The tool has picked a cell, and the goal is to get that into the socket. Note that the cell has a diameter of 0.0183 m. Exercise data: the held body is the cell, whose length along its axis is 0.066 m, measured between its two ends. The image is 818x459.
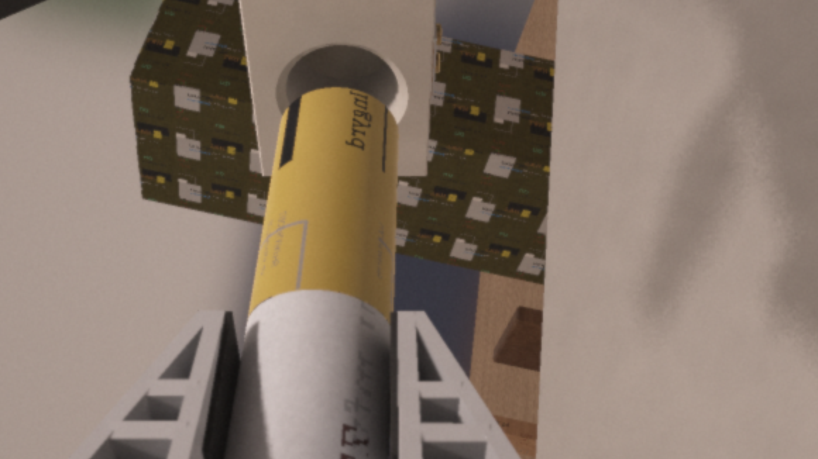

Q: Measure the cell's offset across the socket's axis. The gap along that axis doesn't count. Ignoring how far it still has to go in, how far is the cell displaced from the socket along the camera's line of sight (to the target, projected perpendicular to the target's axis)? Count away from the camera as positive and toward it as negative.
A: -2.1 mm

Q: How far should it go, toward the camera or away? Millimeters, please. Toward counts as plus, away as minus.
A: -2.1 mm

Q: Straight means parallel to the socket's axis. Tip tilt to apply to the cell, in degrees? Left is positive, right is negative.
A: +1.8°

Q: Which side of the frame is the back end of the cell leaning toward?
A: Left

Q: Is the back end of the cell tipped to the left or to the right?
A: left
